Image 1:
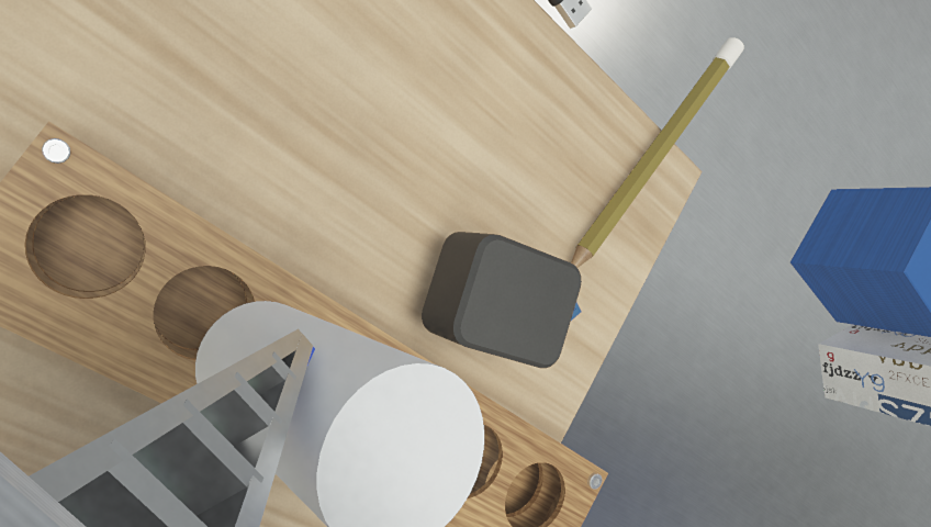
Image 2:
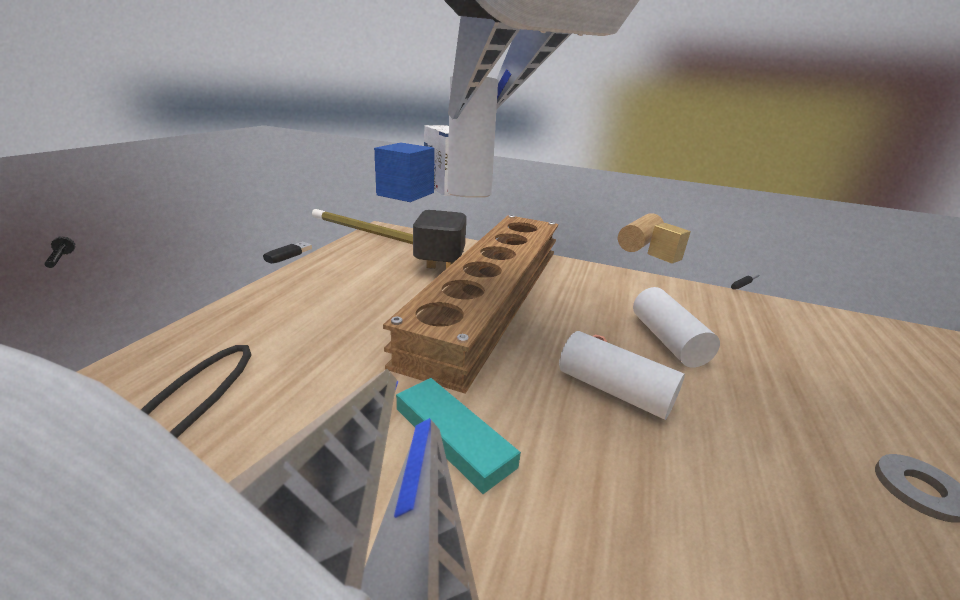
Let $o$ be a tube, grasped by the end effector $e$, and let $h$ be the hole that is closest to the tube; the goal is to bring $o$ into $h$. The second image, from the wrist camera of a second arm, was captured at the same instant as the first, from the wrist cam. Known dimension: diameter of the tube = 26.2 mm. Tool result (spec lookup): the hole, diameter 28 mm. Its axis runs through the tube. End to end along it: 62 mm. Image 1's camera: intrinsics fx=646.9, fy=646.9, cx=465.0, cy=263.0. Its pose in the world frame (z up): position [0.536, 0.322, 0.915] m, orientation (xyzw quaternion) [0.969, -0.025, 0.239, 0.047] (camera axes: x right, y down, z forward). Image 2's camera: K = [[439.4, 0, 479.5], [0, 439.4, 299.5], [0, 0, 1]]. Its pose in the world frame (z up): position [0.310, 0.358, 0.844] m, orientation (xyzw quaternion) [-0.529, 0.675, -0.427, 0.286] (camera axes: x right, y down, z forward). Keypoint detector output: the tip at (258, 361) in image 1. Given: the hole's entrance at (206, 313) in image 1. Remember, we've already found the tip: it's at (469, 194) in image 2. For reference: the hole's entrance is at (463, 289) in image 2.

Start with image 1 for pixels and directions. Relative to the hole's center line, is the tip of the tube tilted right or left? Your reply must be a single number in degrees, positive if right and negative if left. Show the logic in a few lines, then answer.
Tip at (258, 361)
50 mm back along its center line: (367, 432)
If it were straight, that would be at (322, 434)
The difference has a component of 46.1 px right
At about 6.67 px/mm, that's 46.1 / 6.67 = 6.9 mm
Its rear end leans asin(6.9 / 50) = 8° that way, so its tip points left
Answer: -8
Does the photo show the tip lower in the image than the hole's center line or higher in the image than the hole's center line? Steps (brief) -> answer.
Tip at (258, 361), hole at (206, 313)
Gap along the axis ≈ 60.5 mm
Pushed straight in, it lands at (220, 317)
Its miss has a component of 5.5 px down in the image
Scale that way ≈ 3.37 px/mm
Offset = 5.5 / 3.37 = 1.6 mm
Answer: Lower
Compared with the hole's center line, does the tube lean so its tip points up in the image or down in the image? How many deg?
Up, 1°
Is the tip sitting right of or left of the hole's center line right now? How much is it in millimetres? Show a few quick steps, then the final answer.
Tip at (258, 361), hole at (206, 313)
Gap along the axis ≈ 60.5 mm
Pushed straight in, it lands at (220, 317)
Its miss has a component of 14.4 px right
Scale that way ≈ 3.64 px/mm
Offset = 14.4 / 3.64 = 4.0 mm
Answer: Right, 4.0 mm
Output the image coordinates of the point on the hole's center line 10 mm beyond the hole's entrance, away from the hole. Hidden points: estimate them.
(210, 318)
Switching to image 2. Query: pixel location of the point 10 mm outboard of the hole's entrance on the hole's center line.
(464, 275)
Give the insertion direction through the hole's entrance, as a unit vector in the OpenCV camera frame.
[-0.07, 0.88, 0.47]
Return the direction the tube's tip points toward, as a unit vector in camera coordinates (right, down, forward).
[-0.05, 0.94, 0.34]
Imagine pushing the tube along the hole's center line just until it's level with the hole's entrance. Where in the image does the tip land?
(464, 286)
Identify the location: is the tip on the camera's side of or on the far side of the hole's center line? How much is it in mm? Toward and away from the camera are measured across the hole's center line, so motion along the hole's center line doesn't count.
Far side, 4.2 mm
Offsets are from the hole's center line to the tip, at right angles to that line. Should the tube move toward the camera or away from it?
toward
